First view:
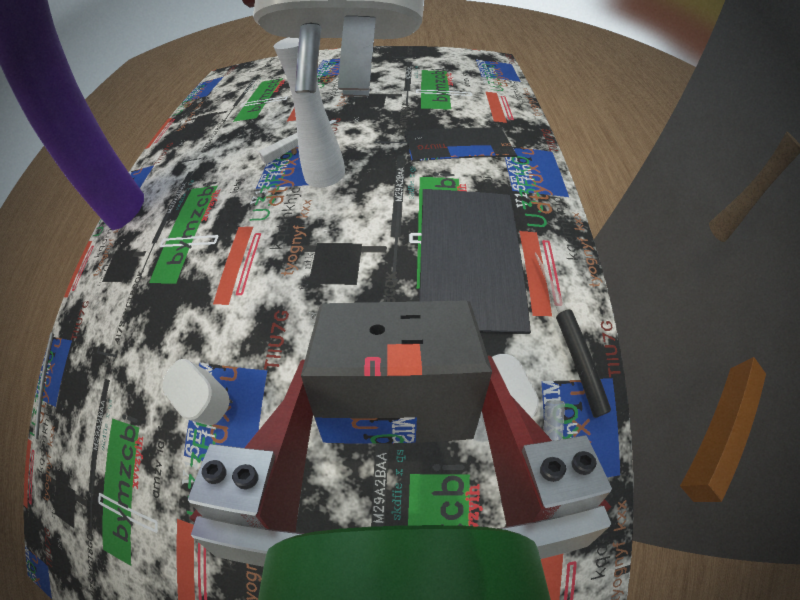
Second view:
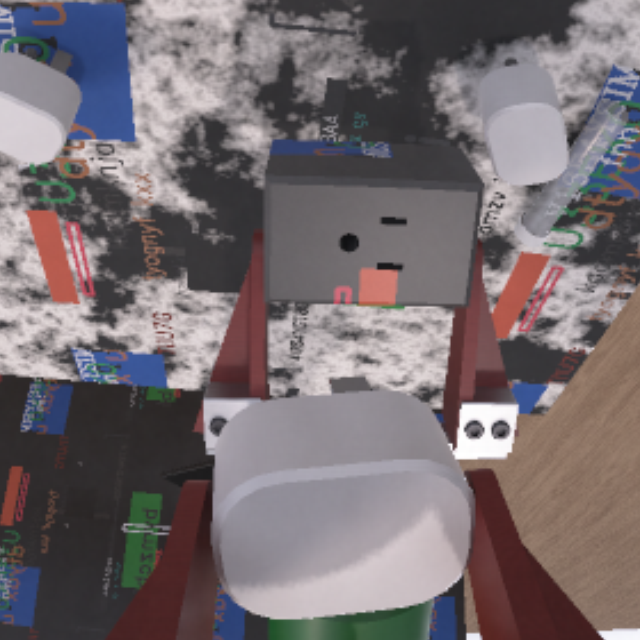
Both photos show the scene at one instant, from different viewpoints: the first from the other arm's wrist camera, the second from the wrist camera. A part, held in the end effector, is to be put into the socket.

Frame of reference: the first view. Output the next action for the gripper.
Tilt the part's tail end 5.5 deg left and 6.1 deg to the near side, pivoting on its tip. Roll it 3.7 deg clockwise, as seen from its tail end. Shift the part 13.7 mm right and 3.9 mm to the far side. Then push it straight in.
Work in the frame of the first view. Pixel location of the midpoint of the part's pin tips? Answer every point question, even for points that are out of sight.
(331, 93)
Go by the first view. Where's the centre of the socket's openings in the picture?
(395, 329)
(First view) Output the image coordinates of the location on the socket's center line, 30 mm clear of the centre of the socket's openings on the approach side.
(394, 244)
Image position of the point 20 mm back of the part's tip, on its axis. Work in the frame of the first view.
(338, 12)
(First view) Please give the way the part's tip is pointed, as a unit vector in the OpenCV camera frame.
[-0.08, 0.87, 0.48]
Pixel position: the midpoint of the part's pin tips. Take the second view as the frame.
(319, 414)
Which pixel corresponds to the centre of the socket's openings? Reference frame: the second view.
(372, 243)
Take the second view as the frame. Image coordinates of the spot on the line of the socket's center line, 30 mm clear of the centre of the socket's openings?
(380, 293)
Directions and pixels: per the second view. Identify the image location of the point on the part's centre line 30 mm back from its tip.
(339, 510)
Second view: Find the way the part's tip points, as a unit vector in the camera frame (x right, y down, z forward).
[-0.16, -0.42, 0.89]
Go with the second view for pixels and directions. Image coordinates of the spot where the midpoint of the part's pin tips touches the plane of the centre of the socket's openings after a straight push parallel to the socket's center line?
(319, 260)
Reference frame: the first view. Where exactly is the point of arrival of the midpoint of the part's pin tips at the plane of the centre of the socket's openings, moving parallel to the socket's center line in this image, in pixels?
(352, 340)
